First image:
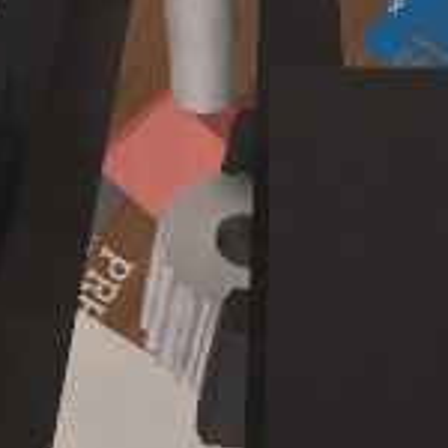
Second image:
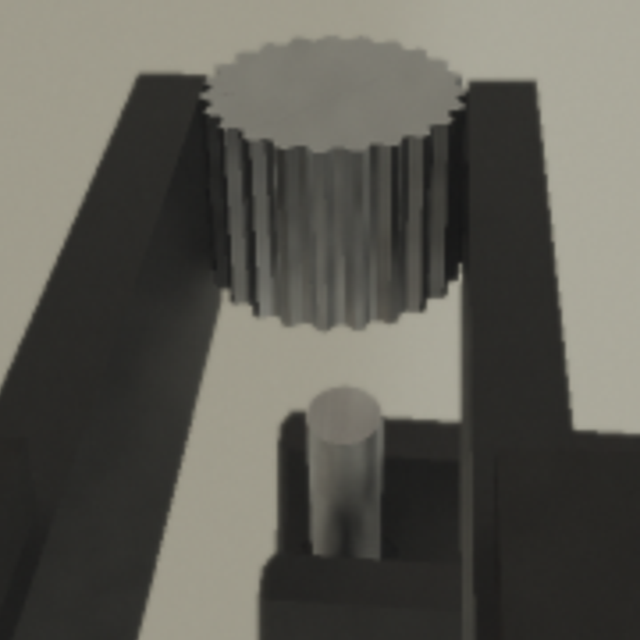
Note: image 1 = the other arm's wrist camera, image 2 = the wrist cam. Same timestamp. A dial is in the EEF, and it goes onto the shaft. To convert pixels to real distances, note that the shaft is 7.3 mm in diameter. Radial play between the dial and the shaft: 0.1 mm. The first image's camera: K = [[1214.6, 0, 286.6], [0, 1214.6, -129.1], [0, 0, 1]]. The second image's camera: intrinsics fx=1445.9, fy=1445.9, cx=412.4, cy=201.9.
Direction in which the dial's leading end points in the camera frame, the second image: [-0.01, 0.86, 0.50]
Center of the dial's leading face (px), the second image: (336, 259)
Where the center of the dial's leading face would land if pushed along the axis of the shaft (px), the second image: (341, 445)
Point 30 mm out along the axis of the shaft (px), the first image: (216, 273)
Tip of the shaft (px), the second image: (344, 414)
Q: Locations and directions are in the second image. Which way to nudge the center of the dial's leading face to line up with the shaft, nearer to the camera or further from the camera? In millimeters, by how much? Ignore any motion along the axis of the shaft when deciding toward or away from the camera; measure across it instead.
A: 3.7 mm further
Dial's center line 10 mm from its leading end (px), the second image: (335, 153)
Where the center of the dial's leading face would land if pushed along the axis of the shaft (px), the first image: (242, 87)
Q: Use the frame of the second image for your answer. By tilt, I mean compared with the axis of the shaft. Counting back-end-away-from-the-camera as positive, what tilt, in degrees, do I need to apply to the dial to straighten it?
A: -11 degrees
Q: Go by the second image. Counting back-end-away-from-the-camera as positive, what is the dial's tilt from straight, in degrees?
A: 11 degrees
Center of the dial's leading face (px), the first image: (246, 240)
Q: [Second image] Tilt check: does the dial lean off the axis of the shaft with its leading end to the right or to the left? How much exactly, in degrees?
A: 0°
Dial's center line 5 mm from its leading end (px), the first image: (239, 267)
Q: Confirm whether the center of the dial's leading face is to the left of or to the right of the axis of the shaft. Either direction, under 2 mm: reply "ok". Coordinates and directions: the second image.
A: ok
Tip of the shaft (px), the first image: (206, 88)
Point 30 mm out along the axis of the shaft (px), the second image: (339, 176)
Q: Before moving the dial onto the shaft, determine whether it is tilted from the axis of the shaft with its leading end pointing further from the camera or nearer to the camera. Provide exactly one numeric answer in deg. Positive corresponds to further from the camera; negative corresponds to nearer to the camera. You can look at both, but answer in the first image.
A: -1
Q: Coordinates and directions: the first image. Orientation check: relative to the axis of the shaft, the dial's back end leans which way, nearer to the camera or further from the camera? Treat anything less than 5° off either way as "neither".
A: neither
